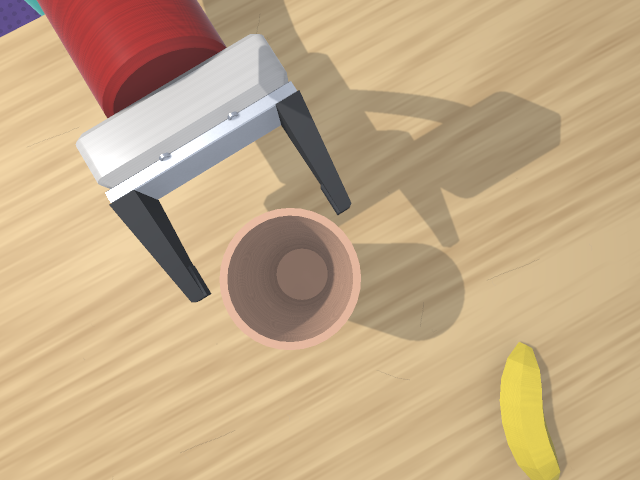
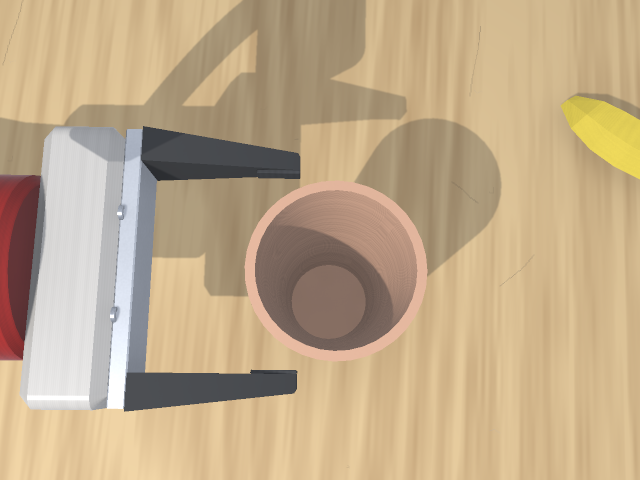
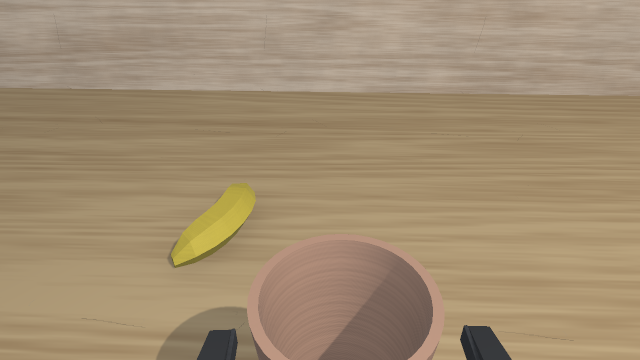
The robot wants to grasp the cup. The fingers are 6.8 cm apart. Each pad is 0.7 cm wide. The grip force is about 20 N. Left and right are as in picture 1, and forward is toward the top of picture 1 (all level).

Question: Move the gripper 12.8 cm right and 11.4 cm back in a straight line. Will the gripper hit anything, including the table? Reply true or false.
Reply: true
